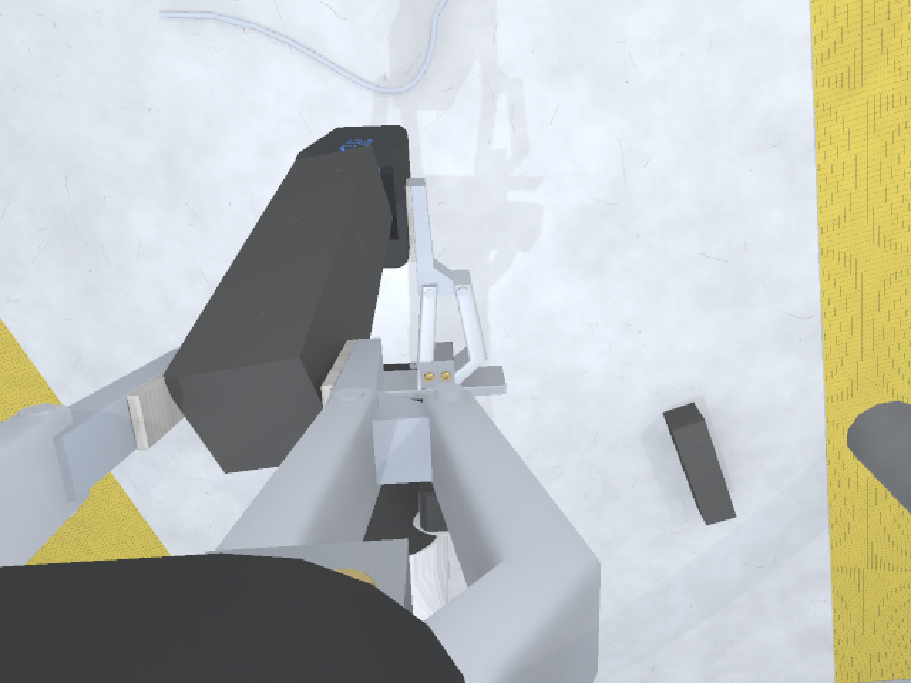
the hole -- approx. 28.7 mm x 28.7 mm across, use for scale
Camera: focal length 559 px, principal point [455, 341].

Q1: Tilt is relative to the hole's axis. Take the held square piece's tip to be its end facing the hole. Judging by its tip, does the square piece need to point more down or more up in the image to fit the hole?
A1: down
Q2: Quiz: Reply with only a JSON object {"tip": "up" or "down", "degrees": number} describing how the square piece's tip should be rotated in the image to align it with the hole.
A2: {"tip": "down", "degrees": 12.1}
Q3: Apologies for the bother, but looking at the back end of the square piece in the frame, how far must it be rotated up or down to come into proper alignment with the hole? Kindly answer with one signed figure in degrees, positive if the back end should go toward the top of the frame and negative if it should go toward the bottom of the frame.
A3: +12.1°
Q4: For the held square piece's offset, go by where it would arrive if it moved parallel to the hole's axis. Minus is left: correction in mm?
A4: 3.4 mm
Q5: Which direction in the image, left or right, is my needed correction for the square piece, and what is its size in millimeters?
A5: Right, 3.4 mm
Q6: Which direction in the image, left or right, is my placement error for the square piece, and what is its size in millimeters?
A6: Left, 3.4 mm
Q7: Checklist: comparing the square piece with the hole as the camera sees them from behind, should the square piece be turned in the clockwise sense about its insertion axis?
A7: Yes
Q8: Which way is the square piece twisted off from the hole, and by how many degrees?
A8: Counterclockwise, 9.9°
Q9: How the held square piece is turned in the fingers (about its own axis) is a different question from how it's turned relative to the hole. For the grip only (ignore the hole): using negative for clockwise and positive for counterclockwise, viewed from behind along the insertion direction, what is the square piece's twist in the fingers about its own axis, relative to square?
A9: 10.4°
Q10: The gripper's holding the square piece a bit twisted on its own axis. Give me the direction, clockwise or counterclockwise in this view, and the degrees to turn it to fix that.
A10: Clockwise, 10.4°
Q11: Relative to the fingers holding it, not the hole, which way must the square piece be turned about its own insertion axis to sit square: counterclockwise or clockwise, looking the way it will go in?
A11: Clockwise
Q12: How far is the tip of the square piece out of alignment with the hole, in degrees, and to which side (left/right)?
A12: 2.8 degrees, right
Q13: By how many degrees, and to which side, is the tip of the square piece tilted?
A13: 2.8° to the right
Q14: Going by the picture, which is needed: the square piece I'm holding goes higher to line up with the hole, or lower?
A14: lower
